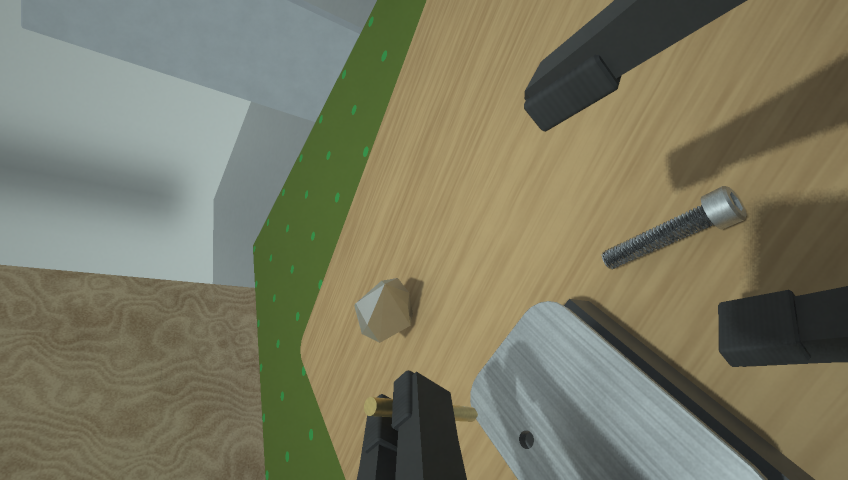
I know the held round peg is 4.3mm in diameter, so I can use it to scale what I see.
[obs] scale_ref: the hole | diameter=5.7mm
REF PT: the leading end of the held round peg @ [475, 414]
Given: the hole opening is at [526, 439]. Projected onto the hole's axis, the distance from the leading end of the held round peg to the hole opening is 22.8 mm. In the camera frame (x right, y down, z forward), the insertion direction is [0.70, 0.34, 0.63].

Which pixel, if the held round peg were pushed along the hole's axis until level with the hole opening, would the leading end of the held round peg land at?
[517, 421]
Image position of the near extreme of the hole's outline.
[533, 440]
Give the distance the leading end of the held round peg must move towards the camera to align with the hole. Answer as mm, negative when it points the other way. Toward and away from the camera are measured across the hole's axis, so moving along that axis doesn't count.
3.8
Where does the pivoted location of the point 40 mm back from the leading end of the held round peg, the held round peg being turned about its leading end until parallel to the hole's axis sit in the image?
[377, 398]
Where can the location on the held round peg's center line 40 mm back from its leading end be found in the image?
[385, 407]
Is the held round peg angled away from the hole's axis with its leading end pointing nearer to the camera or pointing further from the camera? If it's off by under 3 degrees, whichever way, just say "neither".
Further
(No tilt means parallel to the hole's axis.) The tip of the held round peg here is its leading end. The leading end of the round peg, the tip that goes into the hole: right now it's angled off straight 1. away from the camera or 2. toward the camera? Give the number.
1
